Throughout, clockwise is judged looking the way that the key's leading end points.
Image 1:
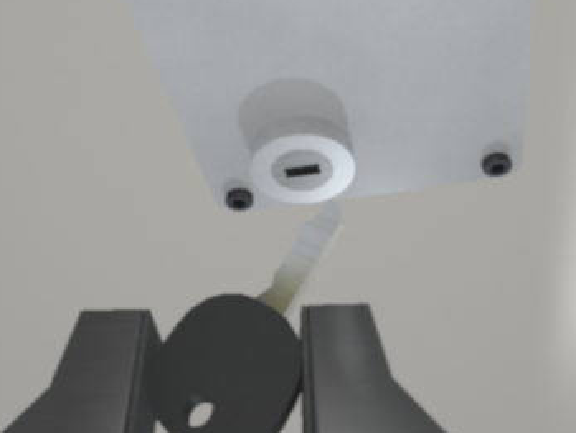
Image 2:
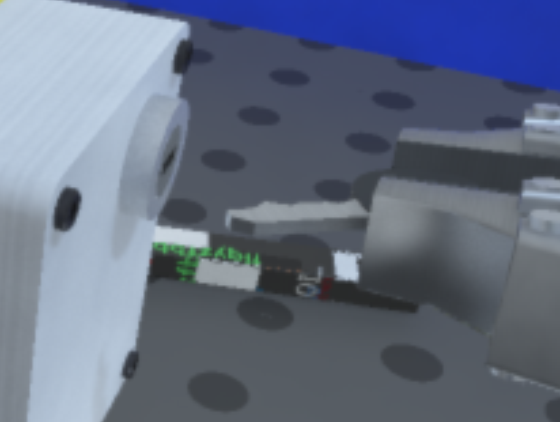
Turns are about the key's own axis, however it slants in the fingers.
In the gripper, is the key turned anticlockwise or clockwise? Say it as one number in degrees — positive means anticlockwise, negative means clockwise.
11.5
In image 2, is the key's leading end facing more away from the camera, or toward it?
Toward
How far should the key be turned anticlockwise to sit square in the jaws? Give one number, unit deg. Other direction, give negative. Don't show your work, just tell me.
-11.5
